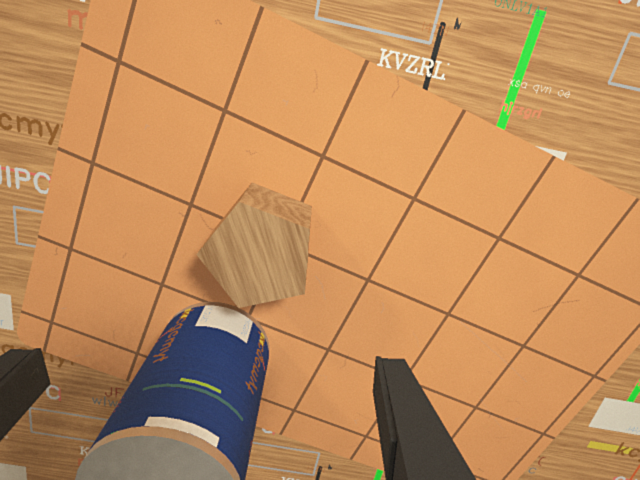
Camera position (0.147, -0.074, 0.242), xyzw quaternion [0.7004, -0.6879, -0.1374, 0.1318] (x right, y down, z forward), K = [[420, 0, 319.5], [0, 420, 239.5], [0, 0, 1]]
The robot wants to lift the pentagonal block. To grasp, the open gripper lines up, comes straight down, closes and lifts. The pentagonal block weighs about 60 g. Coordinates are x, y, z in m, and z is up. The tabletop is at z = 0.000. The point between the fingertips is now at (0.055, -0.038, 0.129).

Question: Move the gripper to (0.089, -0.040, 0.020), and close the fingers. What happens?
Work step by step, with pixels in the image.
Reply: Open fingertips: (160, 183) and (359, 188)
Their height above the table: 0.020 m
Way in: clear.
The fingers overlap it by 0.020 m from their tips.
They only catch its edge, so the first finger pushes it aside.
Answer: A finger catches its edge, and pushes it aside.

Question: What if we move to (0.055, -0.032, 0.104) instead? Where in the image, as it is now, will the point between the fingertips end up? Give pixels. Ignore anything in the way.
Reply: (211, 325)

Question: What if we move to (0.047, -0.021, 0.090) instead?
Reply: (196, 323)

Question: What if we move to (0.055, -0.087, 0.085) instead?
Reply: (351, 303)

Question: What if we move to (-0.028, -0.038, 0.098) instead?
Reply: (241, 469)
